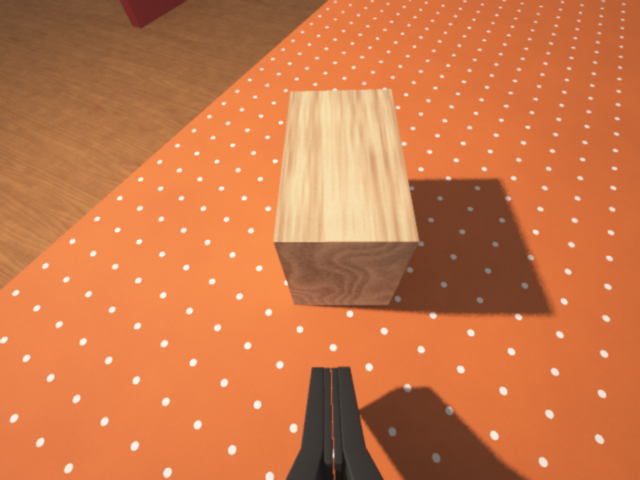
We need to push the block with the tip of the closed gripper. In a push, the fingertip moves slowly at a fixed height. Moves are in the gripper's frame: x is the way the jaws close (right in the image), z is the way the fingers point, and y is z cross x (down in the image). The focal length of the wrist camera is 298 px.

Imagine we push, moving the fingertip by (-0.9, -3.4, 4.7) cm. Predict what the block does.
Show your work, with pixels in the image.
The push goes from (331, 385) to (308, 252).
In the image, it goes mostly up.
The center of mass is at (340, 201). Projected to the push's height, it's at (340, 212).
The push's line passes left of the center of mass.
Pushing up, left of the center of mass, turns it clockwise.
Answer: It slides, and turns clockwise by about 10° (seen from above).
